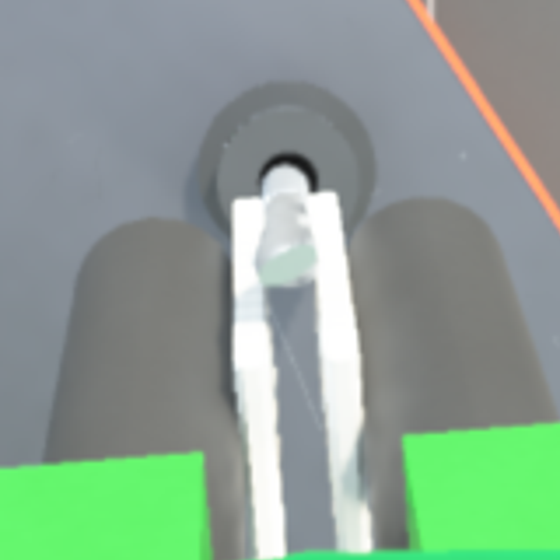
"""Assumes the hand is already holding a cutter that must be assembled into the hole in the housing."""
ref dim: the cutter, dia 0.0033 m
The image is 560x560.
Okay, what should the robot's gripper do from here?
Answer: It's lined up and straight, so push it straight in.
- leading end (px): (285,188)
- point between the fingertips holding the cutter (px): (290,283)
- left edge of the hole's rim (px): (258,182)
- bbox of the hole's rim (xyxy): [258, 151, 318, 212]
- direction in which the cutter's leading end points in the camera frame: [-0.05, -0.04, 1.00]
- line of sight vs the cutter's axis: 4 deg
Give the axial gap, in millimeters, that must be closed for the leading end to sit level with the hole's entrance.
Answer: Can't tell exactly when looking along the axis: about 0 to 12 mm. A look from the side would settle it.
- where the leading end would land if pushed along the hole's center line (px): (284,182)
